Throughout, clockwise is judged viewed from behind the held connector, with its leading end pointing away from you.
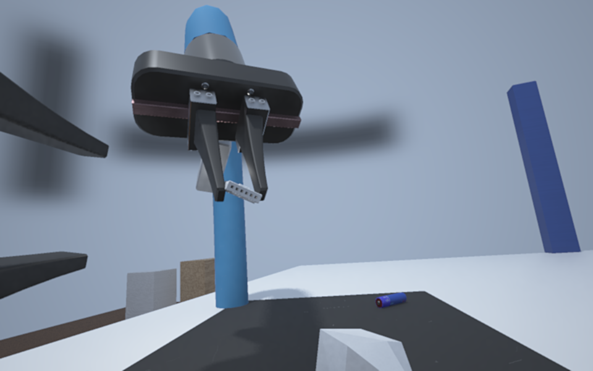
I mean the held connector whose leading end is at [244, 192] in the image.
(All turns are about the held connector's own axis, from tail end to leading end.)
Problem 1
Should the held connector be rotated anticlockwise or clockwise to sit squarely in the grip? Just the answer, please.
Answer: clockwise

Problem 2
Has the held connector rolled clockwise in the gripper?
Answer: no
